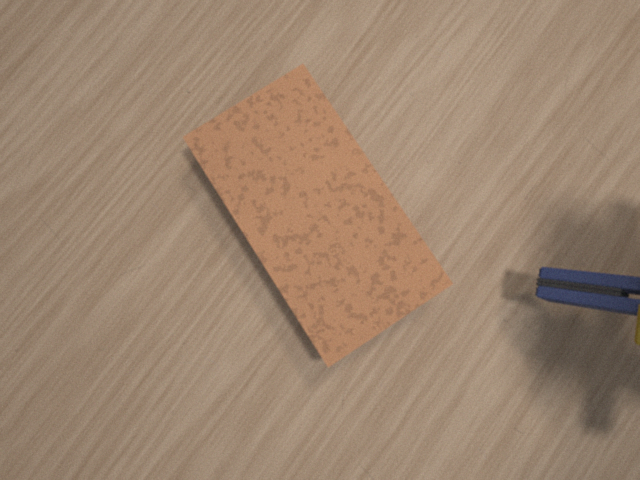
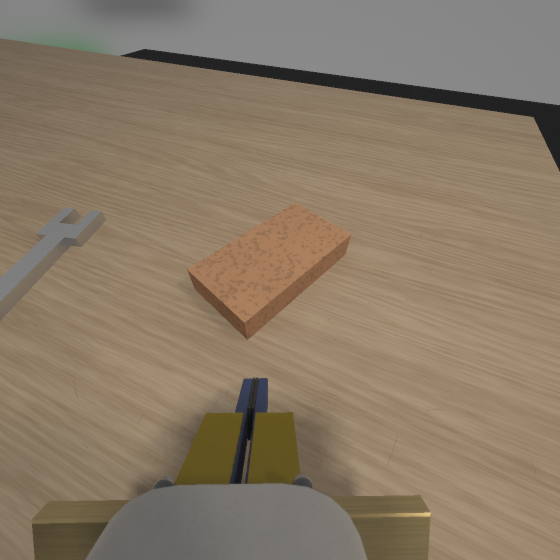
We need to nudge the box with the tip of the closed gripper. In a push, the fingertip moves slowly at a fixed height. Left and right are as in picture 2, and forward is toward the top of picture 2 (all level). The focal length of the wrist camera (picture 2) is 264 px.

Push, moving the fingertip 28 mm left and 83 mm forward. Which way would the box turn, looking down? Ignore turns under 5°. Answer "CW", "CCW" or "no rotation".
CW

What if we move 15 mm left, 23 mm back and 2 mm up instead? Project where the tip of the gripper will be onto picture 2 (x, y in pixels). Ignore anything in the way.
[221, 439]

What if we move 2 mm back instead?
[256, 395]

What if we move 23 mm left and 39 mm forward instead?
[223, 326]
